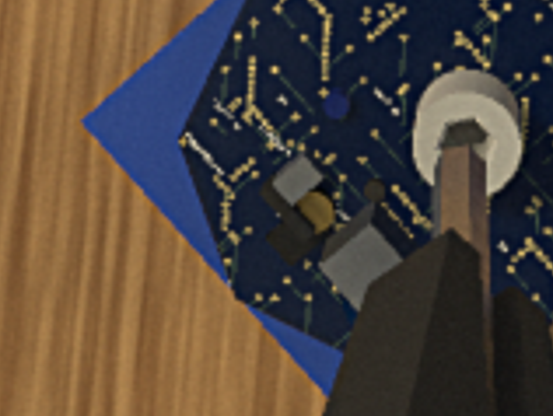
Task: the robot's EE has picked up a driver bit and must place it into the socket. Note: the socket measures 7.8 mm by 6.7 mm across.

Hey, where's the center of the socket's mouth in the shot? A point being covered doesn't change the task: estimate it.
(466, 145)

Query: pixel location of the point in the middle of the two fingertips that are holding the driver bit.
(457, 291)

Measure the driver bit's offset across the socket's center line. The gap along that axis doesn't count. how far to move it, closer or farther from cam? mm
farther, 2.9 mm

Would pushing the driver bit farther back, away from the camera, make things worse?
No

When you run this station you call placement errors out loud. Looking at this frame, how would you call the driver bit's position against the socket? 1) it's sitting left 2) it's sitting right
1

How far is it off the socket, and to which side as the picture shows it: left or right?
0.8 mm to the left

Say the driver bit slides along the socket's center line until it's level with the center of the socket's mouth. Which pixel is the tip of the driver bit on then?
(462, 125)

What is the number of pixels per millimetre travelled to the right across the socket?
7.0

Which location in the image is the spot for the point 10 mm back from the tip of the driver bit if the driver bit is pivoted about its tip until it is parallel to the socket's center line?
(456, 197)

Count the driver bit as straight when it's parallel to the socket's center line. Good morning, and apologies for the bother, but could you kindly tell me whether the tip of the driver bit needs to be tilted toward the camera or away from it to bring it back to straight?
Away

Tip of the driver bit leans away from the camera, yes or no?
No

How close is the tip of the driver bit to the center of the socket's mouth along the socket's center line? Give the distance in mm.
12.9 mm

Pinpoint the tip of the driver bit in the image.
(459, 163)

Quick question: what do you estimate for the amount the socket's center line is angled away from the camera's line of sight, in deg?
23

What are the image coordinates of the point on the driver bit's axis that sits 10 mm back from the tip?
(460, 217)
